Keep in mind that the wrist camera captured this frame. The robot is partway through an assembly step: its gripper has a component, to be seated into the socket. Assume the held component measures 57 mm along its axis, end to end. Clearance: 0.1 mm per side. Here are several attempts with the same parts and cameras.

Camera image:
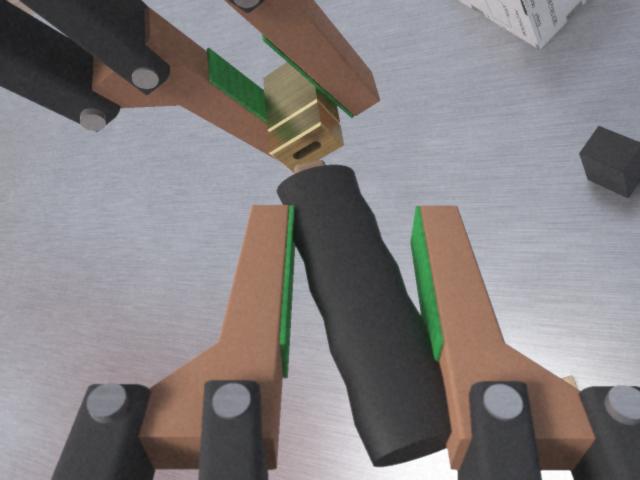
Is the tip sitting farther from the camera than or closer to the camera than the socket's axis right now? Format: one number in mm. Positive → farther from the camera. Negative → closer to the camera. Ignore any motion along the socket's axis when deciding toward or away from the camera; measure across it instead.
0.1
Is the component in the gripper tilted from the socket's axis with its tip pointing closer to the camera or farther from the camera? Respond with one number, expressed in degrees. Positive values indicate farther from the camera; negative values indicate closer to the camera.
4
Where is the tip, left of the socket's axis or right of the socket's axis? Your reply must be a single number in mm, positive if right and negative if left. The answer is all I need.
0.0
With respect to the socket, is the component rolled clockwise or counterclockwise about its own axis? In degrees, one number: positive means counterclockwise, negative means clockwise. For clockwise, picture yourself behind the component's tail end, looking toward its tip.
-34
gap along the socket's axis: 3.9 mm

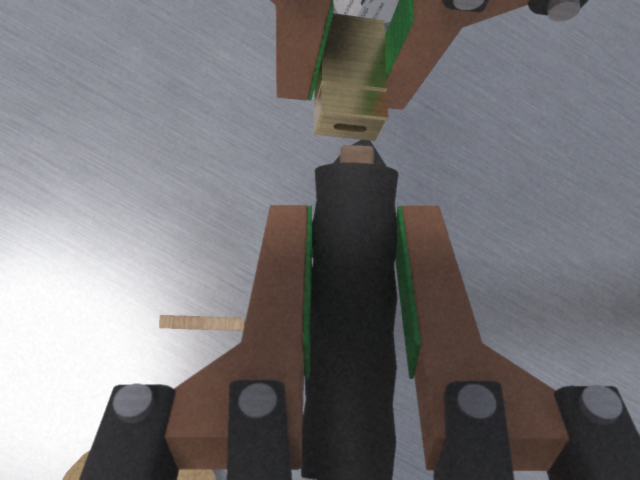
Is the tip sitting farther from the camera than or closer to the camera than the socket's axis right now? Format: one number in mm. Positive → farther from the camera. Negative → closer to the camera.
-0.7
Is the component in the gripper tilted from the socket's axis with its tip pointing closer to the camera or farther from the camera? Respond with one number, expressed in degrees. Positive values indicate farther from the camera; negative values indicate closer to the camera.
-4
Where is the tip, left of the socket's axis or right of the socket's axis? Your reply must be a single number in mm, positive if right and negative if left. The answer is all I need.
1.3
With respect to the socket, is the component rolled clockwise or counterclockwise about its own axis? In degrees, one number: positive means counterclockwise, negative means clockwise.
11
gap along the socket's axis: 4.8 mm

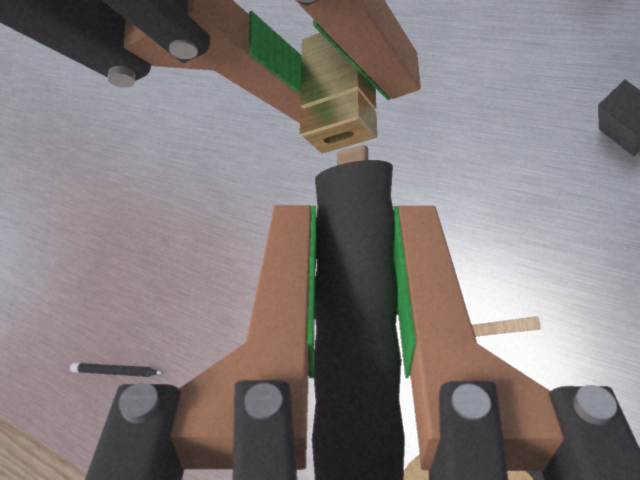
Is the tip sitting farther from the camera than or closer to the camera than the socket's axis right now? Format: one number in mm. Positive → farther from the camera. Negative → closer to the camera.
-1.4
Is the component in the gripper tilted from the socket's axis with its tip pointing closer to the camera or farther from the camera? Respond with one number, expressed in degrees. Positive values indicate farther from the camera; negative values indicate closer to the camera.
0
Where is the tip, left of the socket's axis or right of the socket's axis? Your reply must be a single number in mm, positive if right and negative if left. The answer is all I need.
2.6
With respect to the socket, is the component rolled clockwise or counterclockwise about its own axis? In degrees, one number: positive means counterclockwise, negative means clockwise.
-2
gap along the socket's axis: 3.7 mm

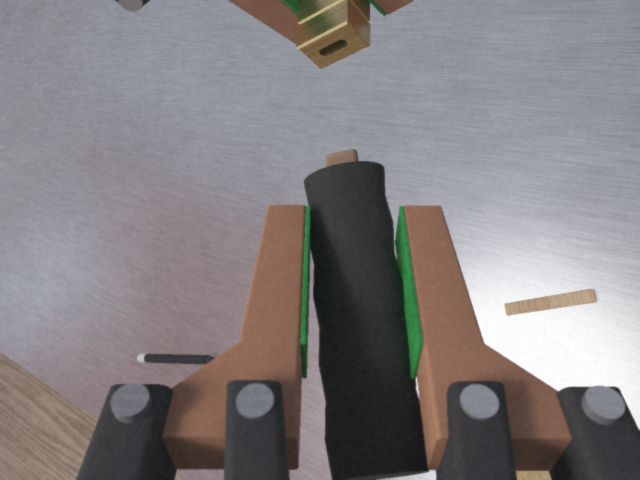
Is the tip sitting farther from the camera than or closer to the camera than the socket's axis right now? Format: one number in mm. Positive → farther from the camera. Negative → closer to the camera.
2.7
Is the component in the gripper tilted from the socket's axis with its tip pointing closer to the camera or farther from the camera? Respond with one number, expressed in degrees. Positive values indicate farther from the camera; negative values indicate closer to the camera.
4
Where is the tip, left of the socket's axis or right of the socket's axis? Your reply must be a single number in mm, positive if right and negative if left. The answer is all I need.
1.9
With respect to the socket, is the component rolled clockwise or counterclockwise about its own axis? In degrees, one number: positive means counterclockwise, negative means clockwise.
-24
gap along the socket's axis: 23.2 mm

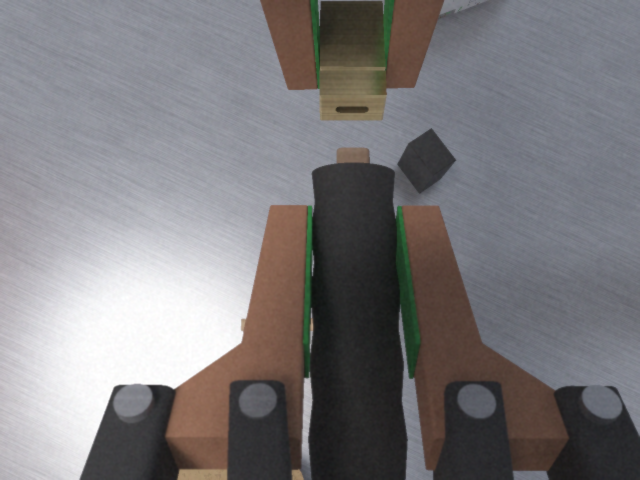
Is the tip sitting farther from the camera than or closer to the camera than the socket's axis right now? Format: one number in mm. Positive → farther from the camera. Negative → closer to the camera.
0.0
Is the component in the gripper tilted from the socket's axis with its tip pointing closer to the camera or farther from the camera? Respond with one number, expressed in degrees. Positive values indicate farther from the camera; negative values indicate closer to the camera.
0
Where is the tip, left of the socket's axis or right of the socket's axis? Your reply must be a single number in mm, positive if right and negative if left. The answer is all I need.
0.0
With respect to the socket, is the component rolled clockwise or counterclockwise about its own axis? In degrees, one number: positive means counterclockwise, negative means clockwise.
0
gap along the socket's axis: 9.0 mm

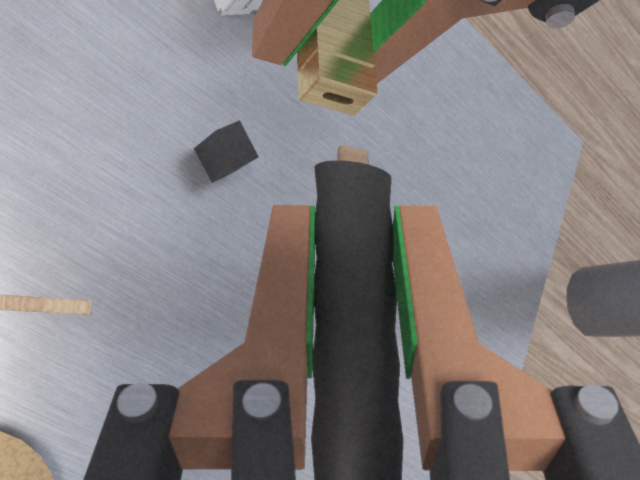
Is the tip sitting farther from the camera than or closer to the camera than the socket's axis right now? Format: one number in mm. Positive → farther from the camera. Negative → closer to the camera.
2.8
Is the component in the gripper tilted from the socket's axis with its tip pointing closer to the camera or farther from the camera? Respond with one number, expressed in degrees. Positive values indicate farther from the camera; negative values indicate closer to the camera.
2
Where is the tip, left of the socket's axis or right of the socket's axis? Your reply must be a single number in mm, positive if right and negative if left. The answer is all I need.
2.2
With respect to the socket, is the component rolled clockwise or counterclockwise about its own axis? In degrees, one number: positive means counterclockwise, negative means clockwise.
6
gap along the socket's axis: 9.7 mm

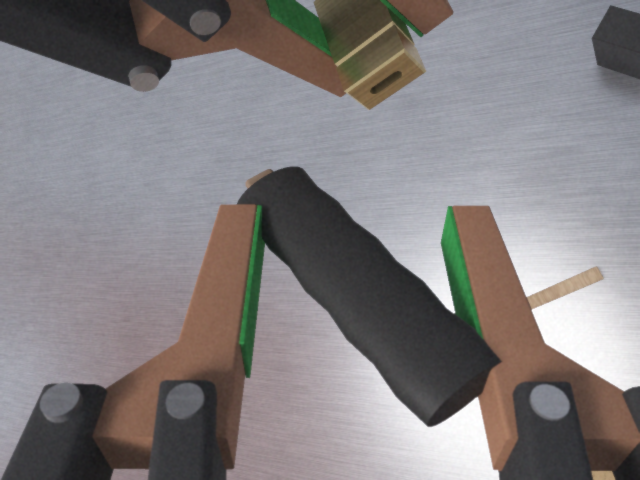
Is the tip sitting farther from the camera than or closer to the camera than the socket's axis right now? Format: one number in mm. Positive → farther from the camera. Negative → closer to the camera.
11.9
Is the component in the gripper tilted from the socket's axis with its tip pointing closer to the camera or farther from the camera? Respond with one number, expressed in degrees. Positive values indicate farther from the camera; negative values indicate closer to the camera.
13
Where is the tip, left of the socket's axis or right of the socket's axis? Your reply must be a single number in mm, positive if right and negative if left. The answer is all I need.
-27.4
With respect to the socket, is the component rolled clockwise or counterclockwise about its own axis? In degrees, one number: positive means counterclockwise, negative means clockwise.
-36
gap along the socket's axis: 3.0 mm
